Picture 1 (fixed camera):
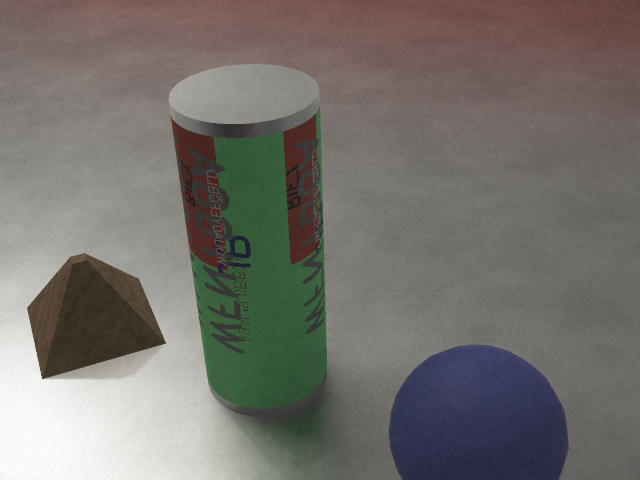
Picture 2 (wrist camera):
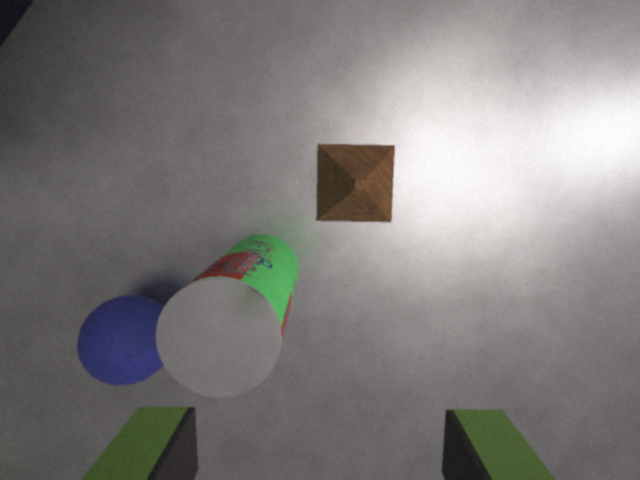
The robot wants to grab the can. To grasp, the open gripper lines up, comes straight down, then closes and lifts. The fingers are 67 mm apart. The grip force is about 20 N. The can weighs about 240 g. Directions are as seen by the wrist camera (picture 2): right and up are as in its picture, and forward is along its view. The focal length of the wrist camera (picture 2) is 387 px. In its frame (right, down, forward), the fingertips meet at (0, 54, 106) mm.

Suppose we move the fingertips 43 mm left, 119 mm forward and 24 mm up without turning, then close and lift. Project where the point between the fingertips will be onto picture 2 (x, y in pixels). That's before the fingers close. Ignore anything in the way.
(246, 292)

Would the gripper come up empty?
No.
